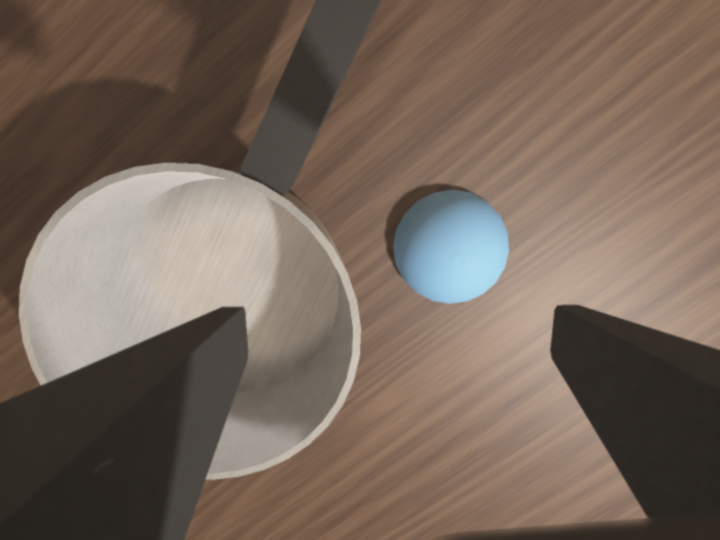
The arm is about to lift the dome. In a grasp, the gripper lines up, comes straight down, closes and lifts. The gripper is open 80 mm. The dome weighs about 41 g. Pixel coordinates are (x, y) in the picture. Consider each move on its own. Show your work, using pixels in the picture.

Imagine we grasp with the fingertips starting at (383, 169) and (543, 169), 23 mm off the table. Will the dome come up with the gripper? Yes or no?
Way in: clear.
Between the pads: nothing. They close 16 mm to the side of it.
Answer: No

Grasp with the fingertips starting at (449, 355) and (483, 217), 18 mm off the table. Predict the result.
Way in: a finger hits the dome at (475, 217).
Answer: A finger hits the dome on the way in.
